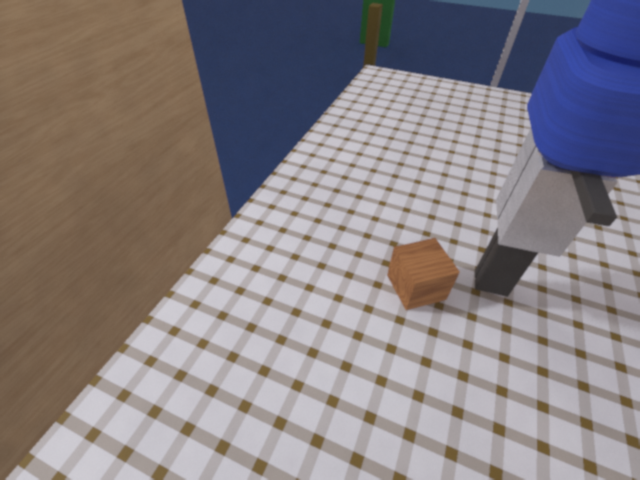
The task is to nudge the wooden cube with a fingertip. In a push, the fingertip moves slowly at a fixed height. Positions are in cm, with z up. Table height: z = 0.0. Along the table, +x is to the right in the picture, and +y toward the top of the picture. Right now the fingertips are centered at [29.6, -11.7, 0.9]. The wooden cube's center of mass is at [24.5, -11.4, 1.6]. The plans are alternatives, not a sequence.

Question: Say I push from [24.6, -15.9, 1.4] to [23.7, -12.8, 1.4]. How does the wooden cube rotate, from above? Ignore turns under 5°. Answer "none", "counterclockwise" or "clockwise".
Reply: clockwise

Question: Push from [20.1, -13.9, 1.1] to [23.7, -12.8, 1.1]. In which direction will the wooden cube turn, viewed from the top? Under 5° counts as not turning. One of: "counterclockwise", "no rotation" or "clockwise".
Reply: counterclockwise

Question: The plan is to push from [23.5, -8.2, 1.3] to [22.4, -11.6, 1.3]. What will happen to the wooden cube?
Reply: It slides, and turns counterclockwise by about 45° (seen from above).

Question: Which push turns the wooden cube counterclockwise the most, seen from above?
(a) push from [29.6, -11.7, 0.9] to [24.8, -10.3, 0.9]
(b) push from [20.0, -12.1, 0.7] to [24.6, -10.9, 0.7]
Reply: (a)

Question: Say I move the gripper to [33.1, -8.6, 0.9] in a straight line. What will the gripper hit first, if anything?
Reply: Nothing

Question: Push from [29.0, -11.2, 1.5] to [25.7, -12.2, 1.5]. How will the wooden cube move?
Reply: It slides, and turns clockwise by about 35° (seen from above).
